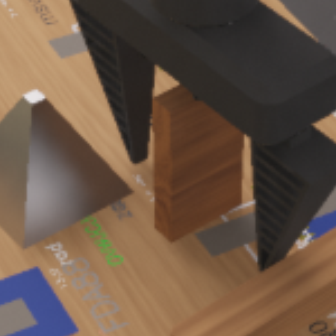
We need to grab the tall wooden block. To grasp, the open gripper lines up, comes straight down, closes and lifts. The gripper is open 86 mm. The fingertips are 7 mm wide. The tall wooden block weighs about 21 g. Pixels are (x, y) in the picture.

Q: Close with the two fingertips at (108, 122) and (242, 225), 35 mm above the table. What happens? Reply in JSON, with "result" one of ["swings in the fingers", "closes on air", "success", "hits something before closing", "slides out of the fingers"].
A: {"result": "success"}
